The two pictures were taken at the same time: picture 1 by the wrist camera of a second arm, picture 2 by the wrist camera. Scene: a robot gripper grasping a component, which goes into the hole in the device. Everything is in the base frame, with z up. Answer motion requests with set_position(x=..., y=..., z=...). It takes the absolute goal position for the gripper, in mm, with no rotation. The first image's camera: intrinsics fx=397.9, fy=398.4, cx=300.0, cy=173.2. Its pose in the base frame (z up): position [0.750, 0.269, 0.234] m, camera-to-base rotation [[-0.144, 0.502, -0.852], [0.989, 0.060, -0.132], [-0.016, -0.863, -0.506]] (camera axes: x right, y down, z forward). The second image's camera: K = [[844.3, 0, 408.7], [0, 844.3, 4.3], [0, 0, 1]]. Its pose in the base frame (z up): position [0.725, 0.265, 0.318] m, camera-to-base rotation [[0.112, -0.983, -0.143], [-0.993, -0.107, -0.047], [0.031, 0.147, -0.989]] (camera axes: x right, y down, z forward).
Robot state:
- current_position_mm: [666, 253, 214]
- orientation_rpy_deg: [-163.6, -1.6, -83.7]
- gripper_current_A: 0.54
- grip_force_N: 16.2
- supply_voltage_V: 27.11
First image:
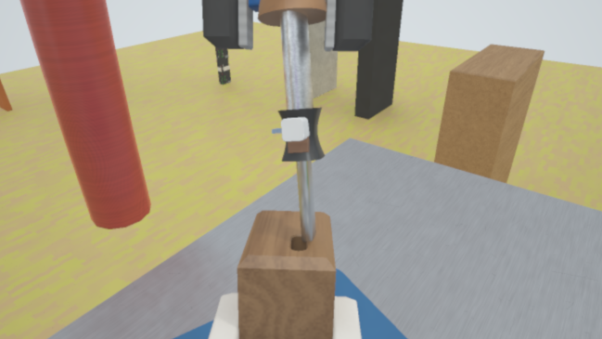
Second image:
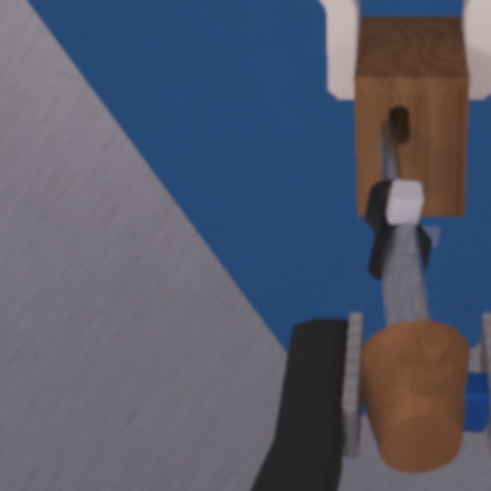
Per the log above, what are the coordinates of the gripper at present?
[666, 253, 214]
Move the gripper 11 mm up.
set_position(x=666, y=253, z=225)
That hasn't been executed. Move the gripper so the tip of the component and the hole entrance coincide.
set_position(x=667, y=251, z=214)
